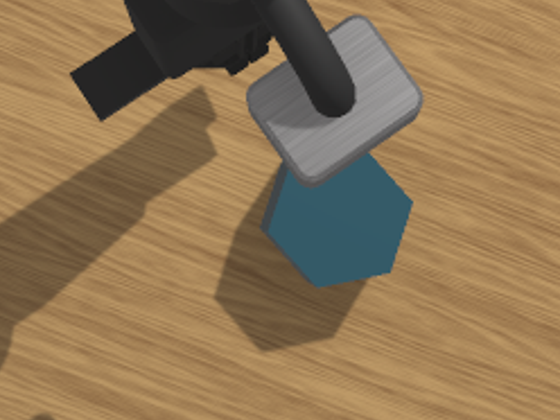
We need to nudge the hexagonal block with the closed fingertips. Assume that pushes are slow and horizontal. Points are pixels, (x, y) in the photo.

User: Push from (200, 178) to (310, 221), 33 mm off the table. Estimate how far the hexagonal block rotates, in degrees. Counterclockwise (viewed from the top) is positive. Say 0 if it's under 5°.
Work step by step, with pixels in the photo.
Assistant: In the photo, it goes mostly right.
The center of mass is at (334, 215). Projected to the push's height, it's at (338, 216).
The push's line passes below the center of mass.
Pushing right, below the center of mass, turns it counterclockwise.
Answer: 8
